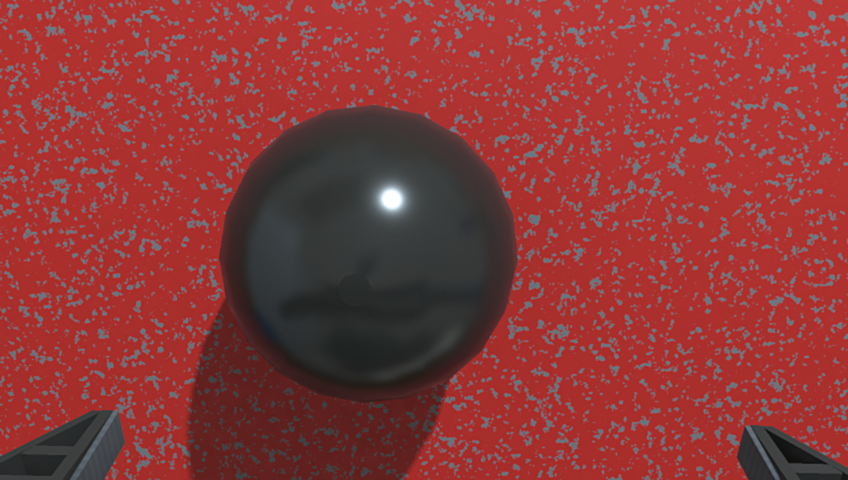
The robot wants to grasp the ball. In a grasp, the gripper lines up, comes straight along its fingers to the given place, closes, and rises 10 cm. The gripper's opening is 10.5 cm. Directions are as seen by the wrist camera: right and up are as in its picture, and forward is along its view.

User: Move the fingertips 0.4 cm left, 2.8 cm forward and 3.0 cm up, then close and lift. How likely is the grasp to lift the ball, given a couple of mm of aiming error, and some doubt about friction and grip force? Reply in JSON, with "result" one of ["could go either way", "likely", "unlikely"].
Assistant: {"result": "likely"}
